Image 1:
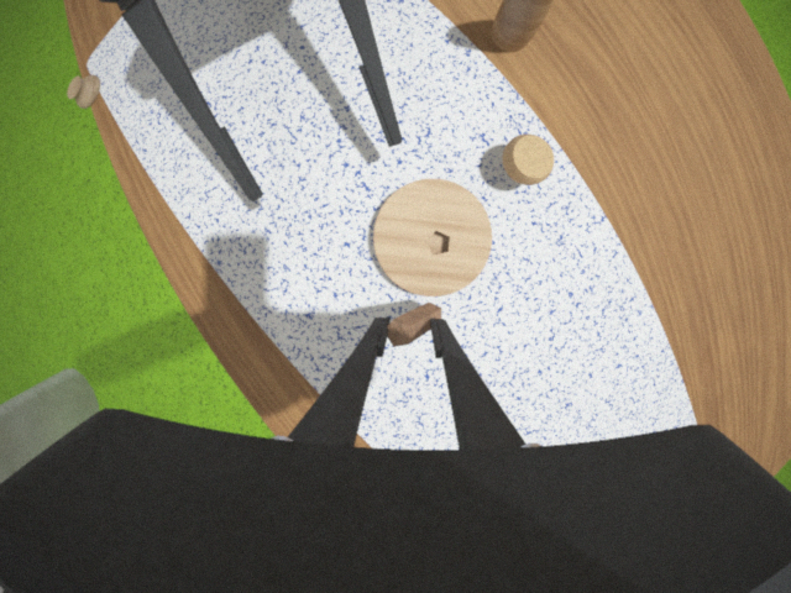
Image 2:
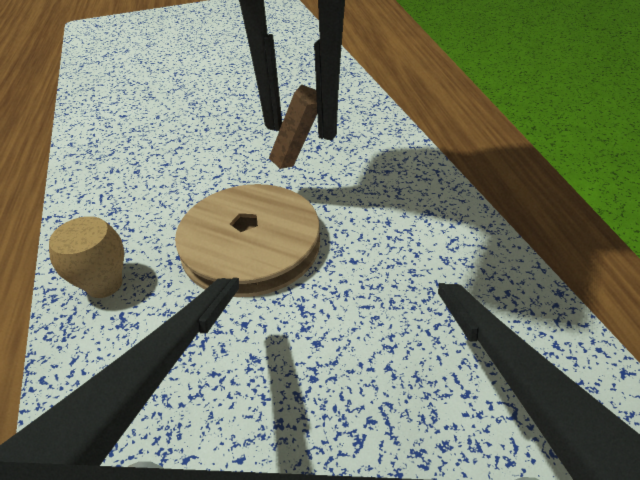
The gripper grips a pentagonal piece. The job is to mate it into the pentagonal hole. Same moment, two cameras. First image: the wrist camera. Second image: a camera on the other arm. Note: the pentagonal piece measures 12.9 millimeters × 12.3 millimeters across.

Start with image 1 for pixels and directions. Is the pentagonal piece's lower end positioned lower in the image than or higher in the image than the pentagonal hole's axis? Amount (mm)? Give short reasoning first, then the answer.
Tip at (432,313), pentagonal hole at (438,243)
Gap along the axis ≈ 11.2 mm
Pushed straight in, it lands at (431,308)
Its miss has a component of 65.9 px toward the bottom of the picture
Scale that way ≈ 1.79 px/mm
Offset = 65.9 / 1.79 = 36.8 mm
Answer: Lower, 36.8 mm

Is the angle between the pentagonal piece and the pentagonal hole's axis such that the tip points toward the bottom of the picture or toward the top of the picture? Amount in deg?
Down, 1°

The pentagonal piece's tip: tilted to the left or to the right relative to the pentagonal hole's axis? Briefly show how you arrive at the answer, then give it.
Tip at (432,313)
30 mm back along its center line: (408,327)
If it were straight, that would be at (435,331)
The difference has a component of 27.4 px to the left
At about 2.19 px/mm, that's 27.4 / 2.19 = 12.5 mm
Its tail end leans asin(12.5 / 30) = 25° that way, so its tip points to the right
Answer: Right

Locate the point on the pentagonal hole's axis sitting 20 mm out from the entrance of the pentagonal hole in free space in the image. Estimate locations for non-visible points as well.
(441,245)

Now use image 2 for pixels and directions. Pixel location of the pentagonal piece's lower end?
(281,159)

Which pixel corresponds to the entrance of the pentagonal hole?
(244,221)

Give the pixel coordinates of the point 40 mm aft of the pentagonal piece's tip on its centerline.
(308,95)

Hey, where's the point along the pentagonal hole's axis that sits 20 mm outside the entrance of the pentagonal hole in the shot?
(237,187)

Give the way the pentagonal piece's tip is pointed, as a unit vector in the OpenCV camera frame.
[-0.34, 0.54, 0.77]

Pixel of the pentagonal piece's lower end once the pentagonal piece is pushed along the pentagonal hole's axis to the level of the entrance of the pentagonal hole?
(283,178)

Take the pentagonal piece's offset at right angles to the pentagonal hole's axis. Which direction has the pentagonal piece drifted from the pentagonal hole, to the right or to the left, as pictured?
It has drifted to the right.

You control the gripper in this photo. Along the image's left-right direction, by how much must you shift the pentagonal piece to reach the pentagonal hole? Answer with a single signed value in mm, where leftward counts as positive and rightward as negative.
+21.8 mm

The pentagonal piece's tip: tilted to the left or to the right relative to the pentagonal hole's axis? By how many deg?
Left, 21°

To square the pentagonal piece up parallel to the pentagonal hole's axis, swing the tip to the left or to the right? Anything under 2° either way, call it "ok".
Right
